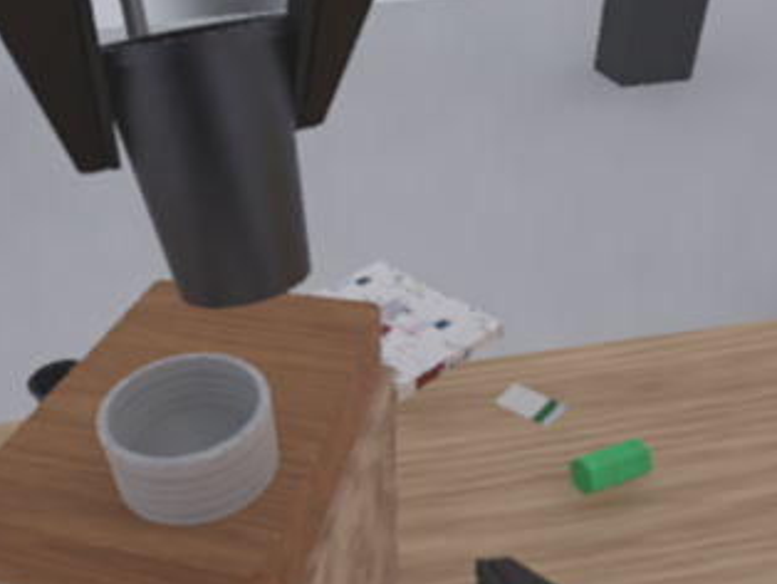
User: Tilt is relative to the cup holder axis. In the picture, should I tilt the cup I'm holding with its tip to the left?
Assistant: Yes
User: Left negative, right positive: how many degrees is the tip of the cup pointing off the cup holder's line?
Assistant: 3°
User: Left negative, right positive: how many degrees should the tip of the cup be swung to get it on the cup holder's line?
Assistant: -3°
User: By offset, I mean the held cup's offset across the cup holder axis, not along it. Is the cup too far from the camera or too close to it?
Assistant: Too close to the camera, by 15 mm.
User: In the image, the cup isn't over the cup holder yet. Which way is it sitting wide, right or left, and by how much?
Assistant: Right, 16 mm
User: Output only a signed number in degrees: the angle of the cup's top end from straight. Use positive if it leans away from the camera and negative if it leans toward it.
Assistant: 9
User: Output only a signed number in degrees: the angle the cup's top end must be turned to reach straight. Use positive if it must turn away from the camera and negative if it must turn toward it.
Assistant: -9
